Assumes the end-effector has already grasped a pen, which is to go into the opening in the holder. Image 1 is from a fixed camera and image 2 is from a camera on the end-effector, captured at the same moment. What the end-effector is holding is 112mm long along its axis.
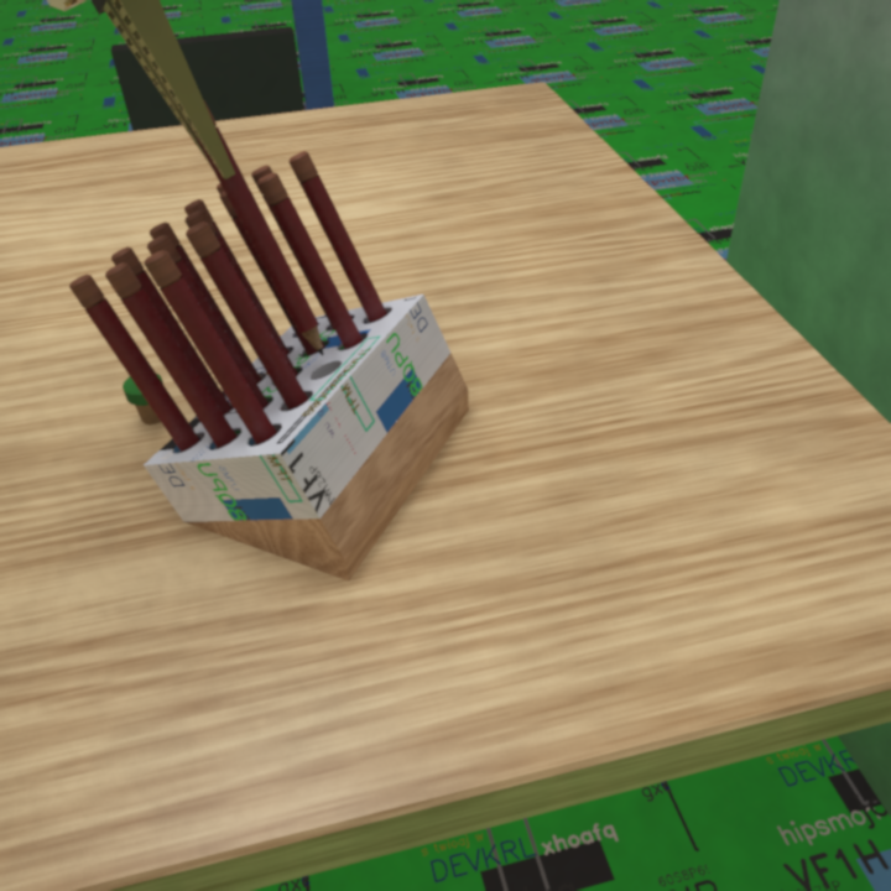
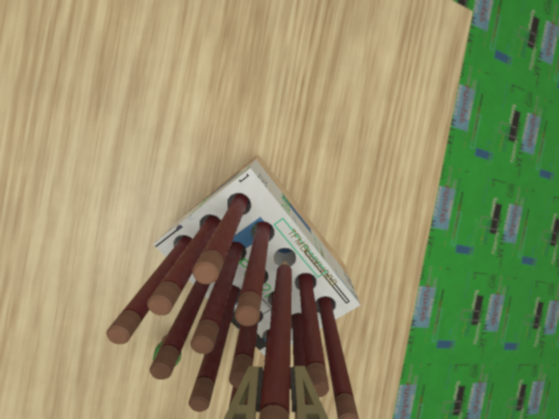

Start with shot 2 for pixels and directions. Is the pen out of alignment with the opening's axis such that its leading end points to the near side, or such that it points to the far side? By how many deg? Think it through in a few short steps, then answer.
Leading end at [285, 260]
50 mm back along its center line: [281, 309]
If it were straight, that would be at [285, 312]
The difference has a component of 2.2 px to the near side
At about 1.71 px/mm, that's 2.2 / 1.71 = 1.3 mm
Its tail end leans asin(1.3 / 50) = 1° that way, so its leading end points to the far side
Final answer: 1° to the far side
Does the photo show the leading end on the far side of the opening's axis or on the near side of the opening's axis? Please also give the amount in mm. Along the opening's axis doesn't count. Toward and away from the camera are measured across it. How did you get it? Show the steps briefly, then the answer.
Shot 2: leading end at [285, 260], opening at [284, 258]
Shot 1: leading end at [322, 355], opening at [325, 369]
Let g be the gap along the axis, d the offset away from shot 2's camera, and s the offset to the right in shot 2
s ≈ 0.2 mm
In shot 2 it looks 1.4 mm out along the axis: 0.49 g + 0.87 d = 1.4
In shot 1 it looks 6.2 mm out along the axis: 0.94 g - 0.04 d - 0.33 s = 6.2
Solving: g = 6.6 mm, d = -2.1 mm
Final answer: 2.1 mm to the near side
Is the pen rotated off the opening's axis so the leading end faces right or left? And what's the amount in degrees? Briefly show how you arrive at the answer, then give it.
Leading end at [285, 260]
50 mm back along its center line: [281, 309]
If it were straight, that would be at [285, 312]
The difference has a component of 3.4 px left
At about 2.07 px/mm, that's 3.4 / 2.07 = 1.6 mm
Its tail end leans asin(1.6 / 50) = 2° that way, so its leading end points right
Final answer: 2° right
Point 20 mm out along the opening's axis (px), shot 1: [304, 331]
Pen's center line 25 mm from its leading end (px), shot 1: [296, 304]
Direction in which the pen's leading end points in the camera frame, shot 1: [0.39, 0.81, 0.43]
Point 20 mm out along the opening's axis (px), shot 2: [284, 274]
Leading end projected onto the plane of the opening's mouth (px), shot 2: [285, 255]
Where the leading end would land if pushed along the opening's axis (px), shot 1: [329, 367]
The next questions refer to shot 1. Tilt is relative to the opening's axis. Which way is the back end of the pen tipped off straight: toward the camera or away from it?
The back end is tipped away from the camera.
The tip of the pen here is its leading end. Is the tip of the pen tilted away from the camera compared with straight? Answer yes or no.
no
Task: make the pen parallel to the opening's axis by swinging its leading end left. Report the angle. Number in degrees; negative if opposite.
-1
